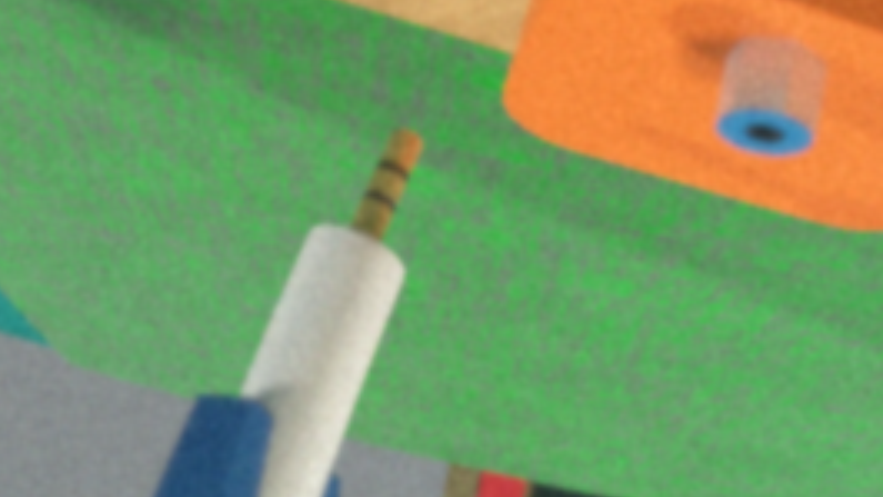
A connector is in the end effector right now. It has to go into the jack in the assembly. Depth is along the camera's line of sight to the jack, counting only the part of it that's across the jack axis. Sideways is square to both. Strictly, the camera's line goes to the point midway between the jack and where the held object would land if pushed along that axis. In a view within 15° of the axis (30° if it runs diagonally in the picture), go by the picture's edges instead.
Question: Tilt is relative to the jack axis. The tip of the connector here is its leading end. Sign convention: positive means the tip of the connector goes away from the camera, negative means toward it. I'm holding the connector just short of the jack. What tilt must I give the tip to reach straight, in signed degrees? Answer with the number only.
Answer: -6

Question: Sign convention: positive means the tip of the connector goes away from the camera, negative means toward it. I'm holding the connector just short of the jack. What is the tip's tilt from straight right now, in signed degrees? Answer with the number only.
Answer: 6

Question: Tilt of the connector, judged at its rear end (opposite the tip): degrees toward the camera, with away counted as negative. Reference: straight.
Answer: 6°

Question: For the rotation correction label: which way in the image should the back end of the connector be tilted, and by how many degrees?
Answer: Right, 7°

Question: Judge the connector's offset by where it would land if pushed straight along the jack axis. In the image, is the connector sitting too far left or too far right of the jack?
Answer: Left

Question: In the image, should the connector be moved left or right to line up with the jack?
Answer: Right

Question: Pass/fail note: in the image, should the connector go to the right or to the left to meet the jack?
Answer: To the right
